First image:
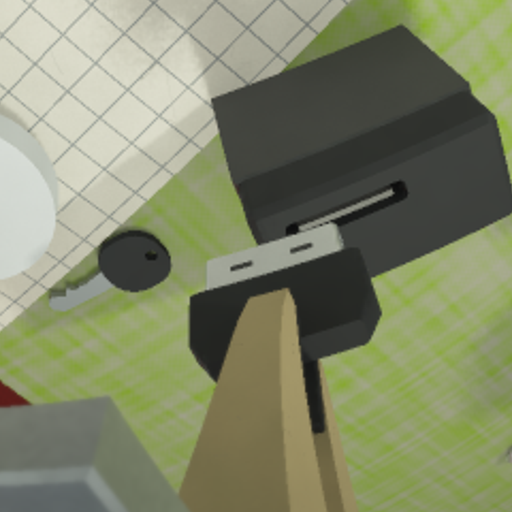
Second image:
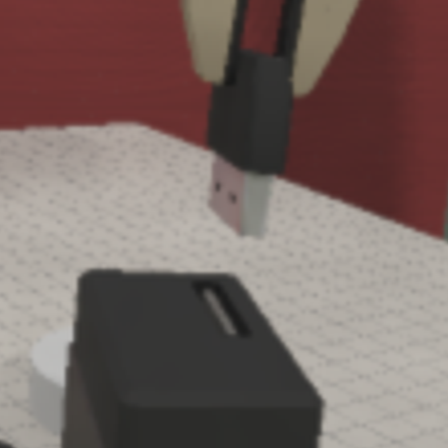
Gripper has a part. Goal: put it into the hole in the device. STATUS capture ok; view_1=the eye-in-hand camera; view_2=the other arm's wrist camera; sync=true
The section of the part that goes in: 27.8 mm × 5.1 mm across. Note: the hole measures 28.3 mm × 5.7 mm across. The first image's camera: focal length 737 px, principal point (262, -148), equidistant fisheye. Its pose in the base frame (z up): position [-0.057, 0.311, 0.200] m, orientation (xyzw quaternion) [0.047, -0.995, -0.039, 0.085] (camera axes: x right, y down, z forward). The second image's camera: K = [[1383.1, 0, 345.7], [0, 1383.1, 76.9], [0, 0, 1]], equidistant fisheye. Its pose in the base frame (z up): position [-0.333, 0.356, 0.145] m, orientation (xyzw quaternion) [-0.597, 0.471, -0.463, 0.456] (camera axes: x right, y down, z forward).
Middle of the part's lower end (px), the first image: (273, 251)
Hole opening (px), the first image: (347, 212)
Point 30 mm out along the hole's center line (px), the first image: (390, 293)
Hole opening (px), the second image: (220, 307)
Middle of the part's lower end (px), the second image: (235, 222)
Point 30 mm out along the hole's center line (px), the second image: (238, 140)
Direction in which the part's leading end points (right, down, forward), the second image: [-0.12, 0.99, 0.06]
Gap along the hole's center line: 10.6 mm
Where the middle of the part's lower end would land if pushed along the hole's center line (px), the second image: (229, 276)
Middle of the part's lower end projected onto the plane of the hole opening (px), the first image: (264, 223)
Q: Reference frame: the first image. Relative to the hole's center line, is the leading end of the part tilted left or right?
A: Right
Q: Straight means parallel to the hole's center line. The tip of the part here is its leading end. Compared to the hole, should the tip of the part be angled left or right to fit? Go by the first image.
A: Left.
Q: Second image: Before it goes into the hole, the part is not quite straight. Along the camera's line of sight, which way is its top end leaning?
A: Away from the camera
